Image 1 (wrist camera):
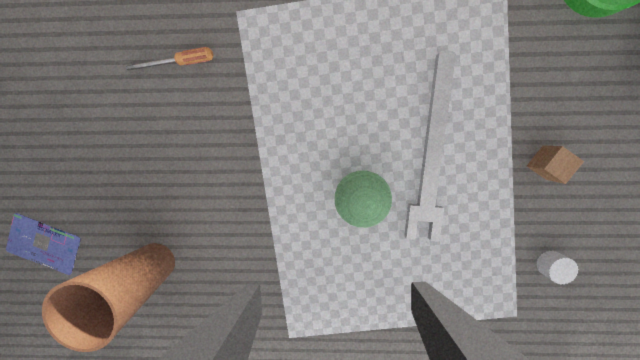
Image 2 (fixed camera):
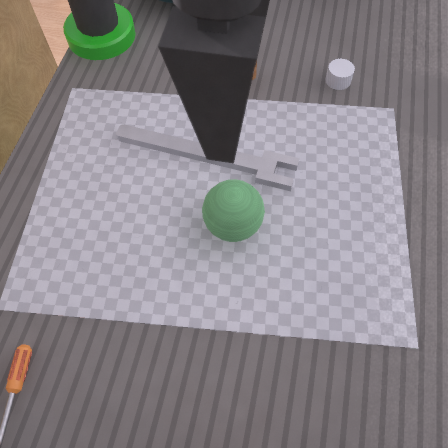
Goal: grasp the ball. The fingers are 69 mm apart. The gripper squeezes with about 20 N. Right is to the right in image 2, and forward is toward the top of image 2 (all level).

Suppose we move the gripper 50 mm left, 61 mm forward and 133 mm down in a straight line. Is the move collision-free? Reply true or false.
true
